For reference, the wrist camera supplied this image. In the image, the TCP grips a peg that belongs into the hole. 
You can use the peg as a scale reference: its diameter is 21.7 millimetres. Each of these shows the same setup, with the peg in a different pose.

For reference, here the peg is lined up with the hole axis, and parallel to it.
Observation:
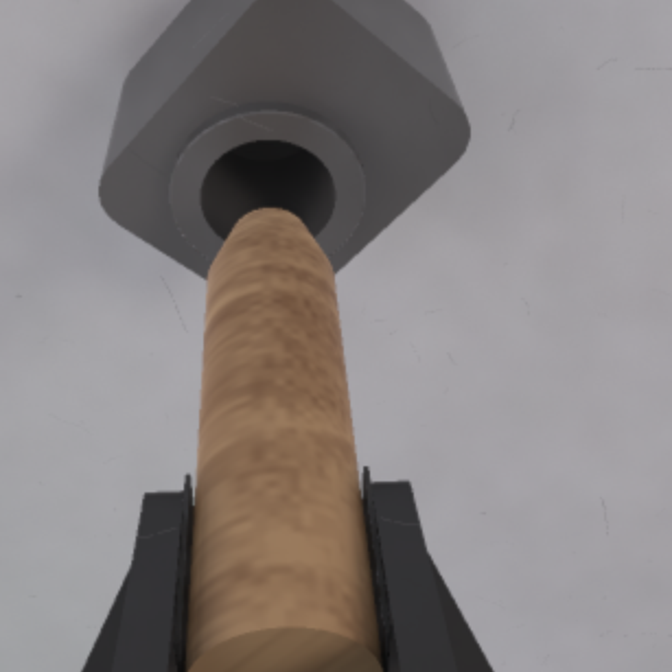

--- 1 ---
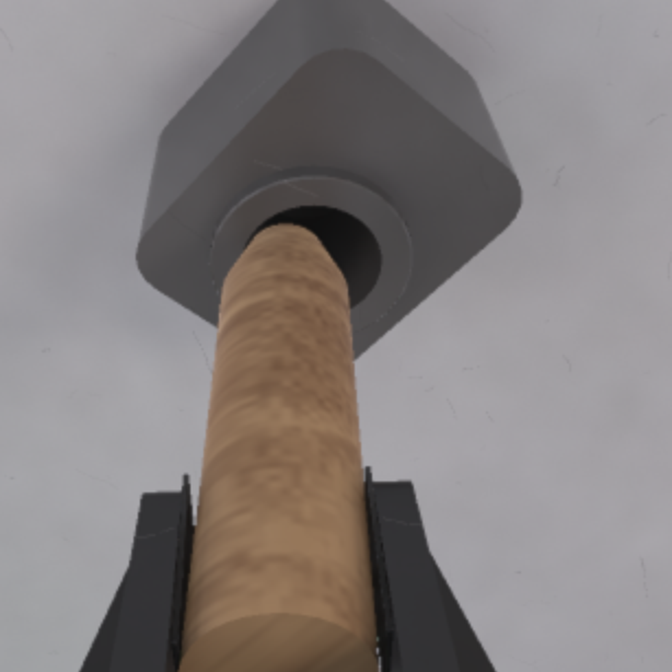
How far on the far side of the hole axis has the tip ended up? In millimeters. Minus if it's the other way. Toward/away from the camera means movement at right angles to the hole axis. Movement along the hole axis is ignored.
-3
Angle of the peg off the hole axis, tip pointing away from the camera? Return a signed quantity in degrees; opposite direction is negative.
2
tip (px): (285, 256)
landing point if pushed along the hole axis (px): (285, 251)

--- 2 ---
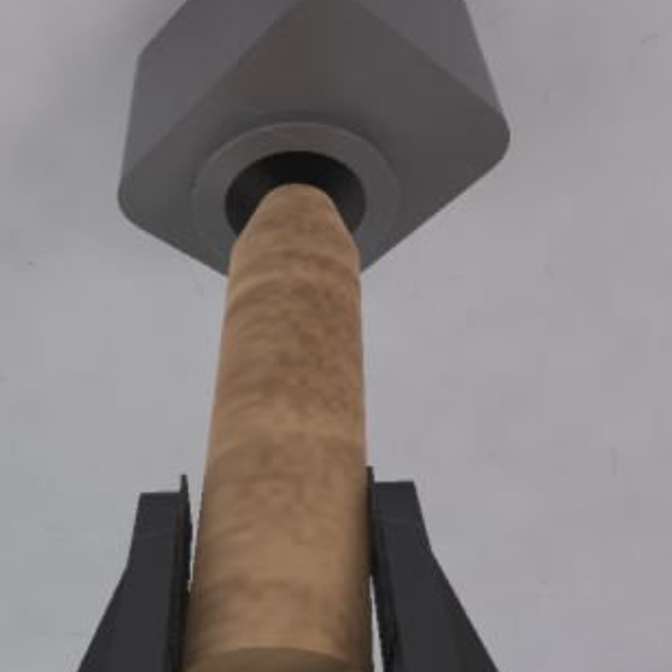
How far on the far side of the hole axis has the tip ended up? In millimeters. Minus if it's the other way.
-3
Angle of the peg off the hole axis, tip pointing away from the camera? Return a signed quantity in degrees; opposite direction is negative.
3
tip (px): (297, 215)
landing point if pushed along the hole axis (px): (296, 195)

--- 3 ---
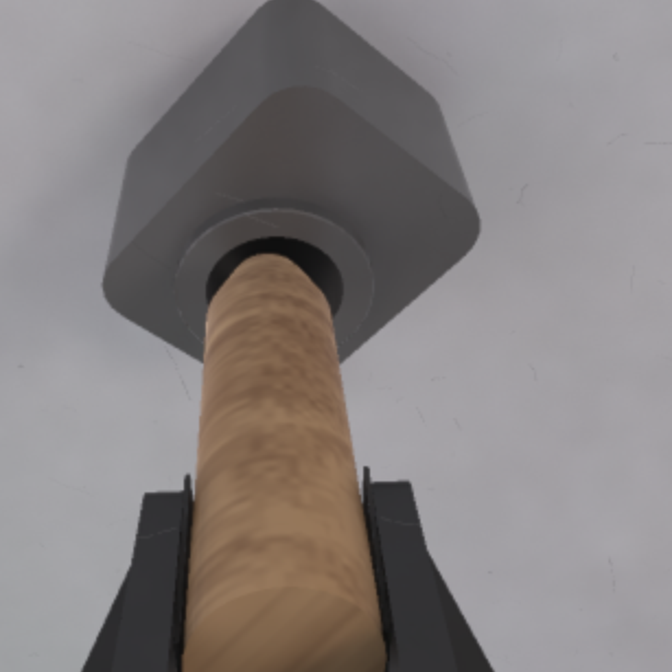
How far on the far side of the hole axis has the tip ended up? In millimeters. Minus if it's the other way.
-3
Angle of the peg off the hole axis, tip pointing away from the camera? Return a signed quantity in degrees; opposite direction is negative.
10
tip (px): (267, 287)
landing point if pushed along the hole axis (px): (267, 278)

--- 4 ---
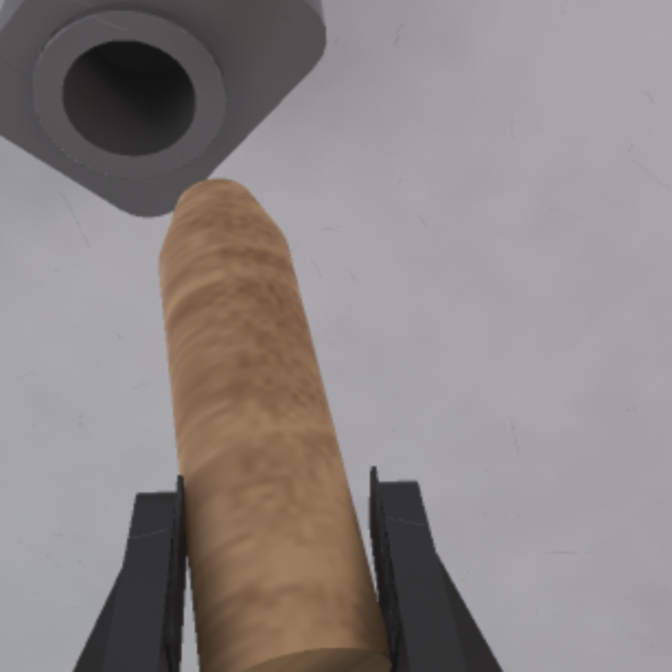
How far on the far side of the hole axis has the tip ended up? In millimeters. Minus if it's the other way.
2
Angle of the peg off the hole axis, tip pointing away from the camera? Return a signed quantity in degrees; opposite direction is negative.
-4
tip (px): (215, 209)
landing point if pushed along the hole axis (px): (219, 120)

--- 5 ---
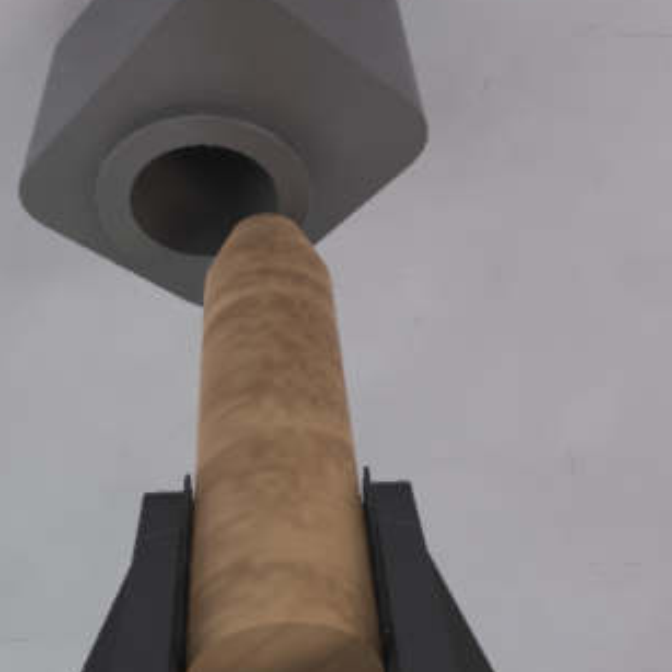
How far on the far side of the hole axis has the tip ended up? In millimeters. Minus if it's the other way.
9
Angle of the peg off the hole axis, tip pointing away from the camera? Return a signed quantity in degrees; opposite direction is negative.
10
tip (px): (266, 245)
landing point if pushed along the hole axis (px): (266, 240)

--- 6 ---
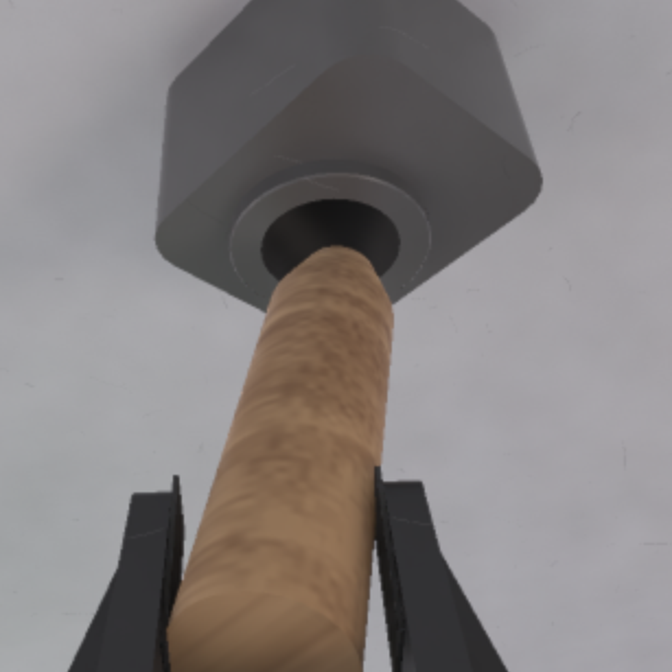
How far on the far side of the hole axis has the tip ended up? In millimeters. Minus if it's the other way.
2
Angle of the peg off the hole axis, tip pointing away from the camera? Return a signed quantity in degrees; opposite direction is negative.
20
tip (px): (338, 279)
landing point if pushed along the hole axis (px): (336, 256)

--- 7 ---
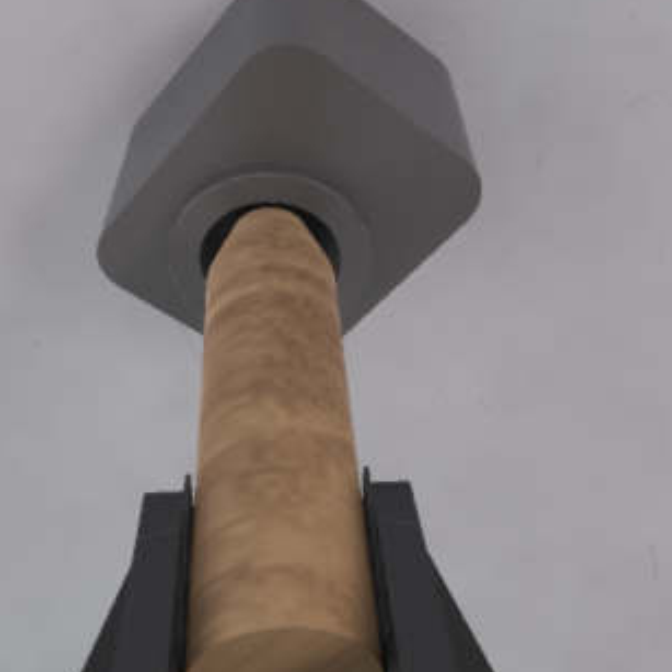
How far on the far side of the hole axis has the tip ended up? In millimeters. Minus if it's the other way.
-5
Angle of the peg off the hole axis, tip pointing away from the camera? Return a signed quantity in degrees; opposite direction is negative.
0
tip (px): (269, 239)
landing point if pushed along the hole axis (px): (269, 236)
